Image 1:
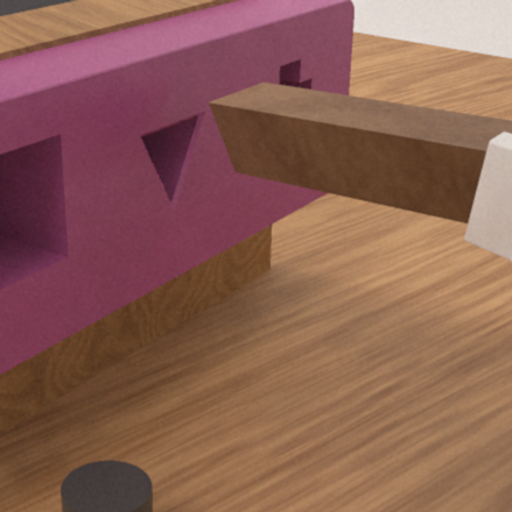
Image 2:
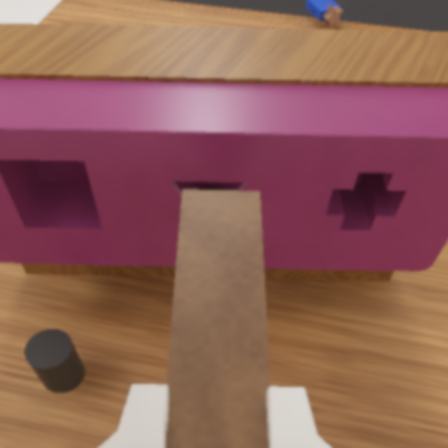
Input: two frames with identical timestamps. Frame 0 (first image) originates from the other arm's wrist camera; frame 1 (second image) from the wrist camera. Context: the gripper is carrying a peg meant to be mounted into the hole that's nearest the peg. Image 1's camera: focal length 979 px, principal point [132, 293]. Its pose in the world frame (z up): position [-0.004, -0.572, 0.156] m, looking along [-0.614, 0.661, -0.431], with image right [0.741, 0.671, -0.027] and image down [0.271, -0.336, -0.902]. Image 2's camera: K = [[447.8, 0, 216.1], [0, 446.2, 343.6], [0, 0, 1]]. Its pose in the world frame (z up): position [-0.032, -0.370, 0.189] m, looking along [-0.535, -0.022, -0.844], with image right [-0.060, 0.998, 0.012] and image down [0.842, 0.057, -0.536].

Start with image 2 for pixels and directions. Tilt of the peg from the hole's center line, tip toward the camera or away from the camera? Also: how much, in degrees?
0.0 deg

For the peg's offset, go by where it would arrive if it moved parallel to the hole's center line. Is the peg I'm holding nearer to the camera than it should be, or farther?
It's nearer than it should be.

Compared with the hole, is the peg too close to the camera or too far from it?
Too close
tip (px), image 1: [236, 119]
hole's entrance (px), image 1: [173, 152]
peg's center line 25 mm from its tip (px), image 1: [323, 135]
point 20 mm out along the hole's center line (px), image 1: [236, 166]
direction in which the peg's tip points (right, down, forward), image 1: [-0.77, -0.26, 0.58]
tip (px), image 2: [220, 208]
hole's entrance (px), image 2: [208, 200]
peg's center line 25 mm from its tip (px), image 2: [219, 264]
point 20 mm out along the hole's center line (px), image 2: [207, 238]
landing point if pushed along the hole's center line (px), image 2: [221, 175]
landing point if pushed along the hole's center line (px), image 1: [183, 109]
